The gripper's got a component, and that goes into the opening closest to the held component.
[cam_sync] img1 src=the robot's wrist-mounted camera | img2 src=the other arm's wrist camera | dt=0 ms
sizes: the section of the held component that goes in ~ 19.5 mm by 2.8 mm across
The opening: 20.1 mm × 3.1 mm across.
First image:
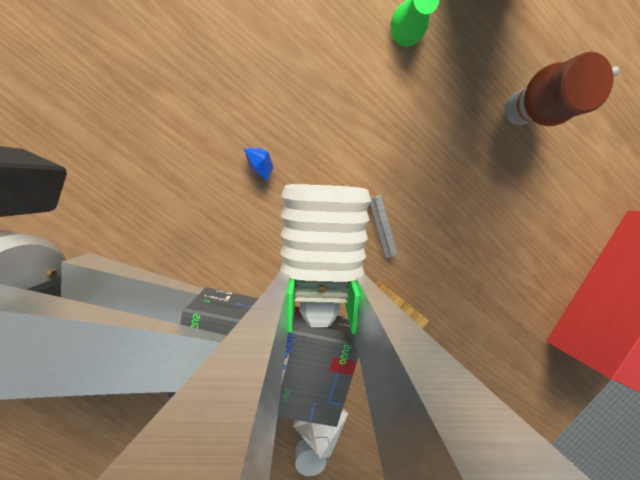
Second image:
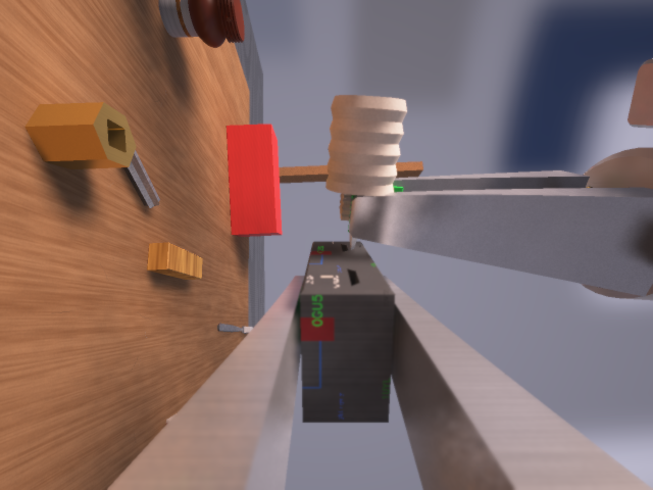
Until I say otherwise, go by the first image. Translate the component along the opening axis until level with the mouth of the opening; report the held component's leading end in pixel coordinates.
(318, 328)

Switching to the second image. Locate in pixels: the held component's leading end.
(351, 245)

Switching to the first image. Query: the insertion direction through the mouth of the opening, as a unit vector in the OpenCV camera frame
[-0.24, 0.95, 0.19]

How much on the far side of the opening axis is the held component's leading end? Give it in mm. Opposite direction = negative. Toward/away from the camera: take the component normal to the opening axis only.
-3.9

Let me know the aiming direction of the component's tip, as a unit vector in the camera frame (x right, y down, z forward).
[-0.05, 0.96, 0.26]

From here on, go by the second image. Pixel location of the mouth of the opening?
(344, 247)

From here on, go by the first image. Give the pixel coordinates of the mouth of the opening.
(321, 325)

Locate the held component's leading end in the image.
(319, 326)

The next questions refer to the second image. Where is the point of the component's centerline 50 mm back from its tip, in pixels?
(363, 142)

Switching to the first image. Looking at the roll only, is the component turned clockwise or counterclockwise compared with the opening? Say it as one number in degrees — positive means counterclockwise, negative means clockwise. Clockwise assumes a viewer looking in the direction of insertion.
0

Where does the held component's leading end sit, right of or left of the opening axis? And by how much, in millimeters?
left, 1.3 mm

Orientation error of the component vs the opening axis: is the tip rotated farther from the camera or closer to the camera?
farther

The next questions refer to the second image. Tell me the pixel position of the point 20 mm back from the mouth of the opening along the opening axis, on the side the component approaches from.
(345, 208)

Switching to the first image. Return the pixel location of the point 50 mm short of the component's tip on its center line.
(324, 226)

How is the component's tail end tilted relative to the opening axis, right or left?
left

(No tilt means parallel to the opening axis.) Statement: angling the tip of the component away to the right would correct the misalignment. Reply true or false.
false

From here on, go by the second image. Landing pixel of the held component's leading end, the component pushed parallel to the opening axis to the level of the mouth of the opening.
(351, 248)

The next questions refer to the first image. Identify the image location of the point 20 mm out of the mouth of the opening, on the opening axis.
(331, 289)

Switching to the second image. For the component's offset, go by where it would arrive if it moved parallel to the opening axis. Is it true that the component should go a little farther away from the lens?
Yes

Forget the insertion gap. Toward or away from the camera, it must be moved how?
Away from the camera
